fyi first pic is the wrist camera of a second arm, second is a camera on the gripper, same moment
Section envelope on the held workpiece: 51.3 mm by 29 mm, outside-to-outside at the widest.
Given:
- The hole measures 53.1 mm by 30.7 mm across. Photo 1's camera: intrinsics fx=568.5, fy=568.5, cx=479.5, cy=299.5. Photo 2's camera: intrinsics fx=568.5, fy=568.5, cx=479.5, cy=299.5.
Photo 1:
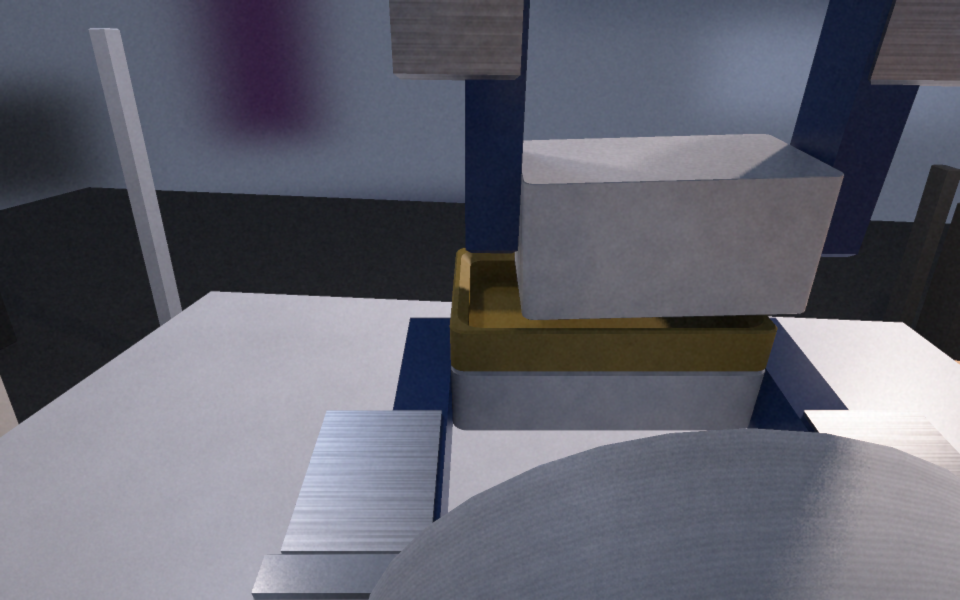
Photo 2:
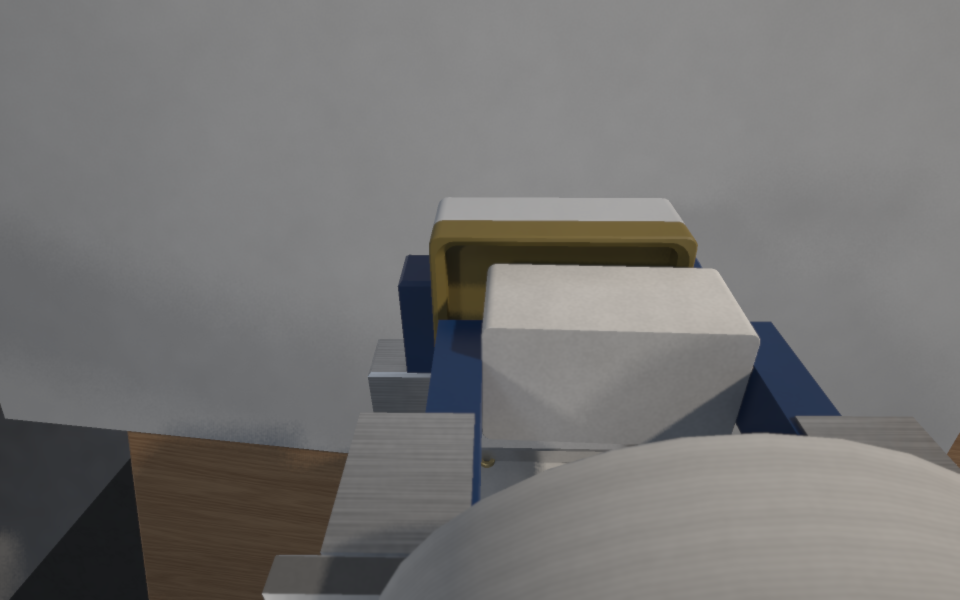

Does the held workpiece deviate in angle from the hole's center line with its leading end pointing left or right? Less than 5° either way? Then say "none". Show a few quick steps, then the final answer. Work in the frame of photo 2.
Leading end at (596, 320)
20 mm back along its center line: (607, 374)
If it were straight, that would be at (610, 374)
The difference has a component of 2.7 px left
At about 4.96 px/mm, that's 2.7 / 4.96 = 0.5 mm
Its rear end leans asin(0.5 / 20) = 1° that way, so its leading end points right
So: none
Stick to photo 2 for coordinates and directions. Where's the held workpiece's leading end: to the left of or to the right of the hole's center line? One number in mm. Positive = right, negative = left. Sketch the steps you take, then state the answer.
Leading end at (596, 320), hole at (557, 308)
Gap along the axis ≈ 1.8 mm
Pushed straight in, it lands at (595, 316)
Its miss has a component of 35.2 px right
Scale that way ≈ 4.27 px/mm
Offset = 35.2 / 4.27 = 8.2 mm
So: 8.2
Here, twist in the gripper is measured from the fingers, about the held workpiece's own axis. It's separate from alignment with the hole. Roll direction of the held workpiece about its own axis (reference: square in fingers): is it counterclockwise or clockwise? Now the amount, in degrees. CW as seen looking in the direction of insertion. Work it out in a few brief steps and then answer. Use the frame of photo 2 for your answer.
Across its leading end, its midline runs from (487, 317) to (707, 323)
Square in the fingers, that would run from (487, 317) to (707, 323)
So it's rolled about 0°
So: 0°
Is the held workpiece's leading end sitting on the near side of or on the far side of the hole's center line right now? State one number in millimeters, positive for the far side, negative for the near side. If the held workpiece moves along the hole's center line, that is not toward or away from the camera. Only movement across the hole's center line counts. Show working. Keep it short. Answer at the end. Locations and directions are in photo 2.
Photo 2: leading end at (596, 320), hole at (557, 308)
Photo 1: leading end at (645, 280), hole at (597, 283)
Let g be the gap along the axis, d the offset away from photo 2's camera, and s the offset to the right in photo 2
s ≈ 8.3 mm
In photo 2 it looks 4.2 mm out along the axis: 0.54 g + 0.84 d - 0.05 s = 4.2
In photo 1 it looks 1.6 mm out along the axis: 0.89 g - 0.4 d + 0.21 s = 1.6
Solving: g = 1.8 mm, d = 4.3 mm
So: 4.3
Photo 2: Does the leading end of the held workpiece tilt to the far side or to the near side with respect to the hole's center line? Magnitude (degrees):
0°
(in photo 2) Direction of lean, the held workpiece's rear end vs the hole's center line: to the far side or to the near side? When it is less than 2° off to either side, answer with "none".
none
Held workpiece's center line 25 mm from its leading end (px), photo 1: (660, 157)
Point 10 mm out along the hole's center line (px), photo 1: (602, 238)
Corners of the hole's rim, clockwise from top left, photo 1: (470, 252), (700, 252), (757, 322), (467, 322)
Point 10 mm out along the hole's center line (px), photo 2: (561, 332)
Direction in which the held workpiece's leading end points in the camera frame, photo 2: [0.06, -0.52, 0.85]
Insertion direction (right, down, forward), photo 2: [0.03, -0.52, 0.85]
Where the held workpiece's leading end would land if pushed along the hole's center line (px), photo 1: (643, 288)
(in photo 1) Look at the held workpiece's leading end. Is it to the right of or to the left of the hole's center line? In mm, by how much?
Right, 9.3 mm
